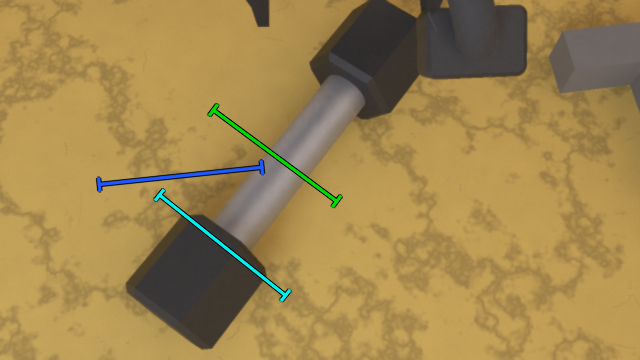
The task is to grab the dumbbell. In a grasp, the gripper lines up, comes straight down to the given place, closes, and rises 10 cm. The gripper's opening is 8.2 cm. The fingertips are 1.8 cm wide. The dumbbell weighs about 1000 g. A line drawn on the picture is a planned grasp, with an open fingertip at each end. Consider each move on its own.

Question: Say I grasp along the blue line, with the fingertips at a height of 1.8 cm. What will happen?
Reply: A finger hits the dumbbell on the way in.

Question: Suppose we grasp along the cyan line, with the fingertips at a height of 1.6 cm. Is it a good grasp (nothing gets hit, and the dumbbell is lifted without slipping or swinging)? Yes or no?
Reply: No
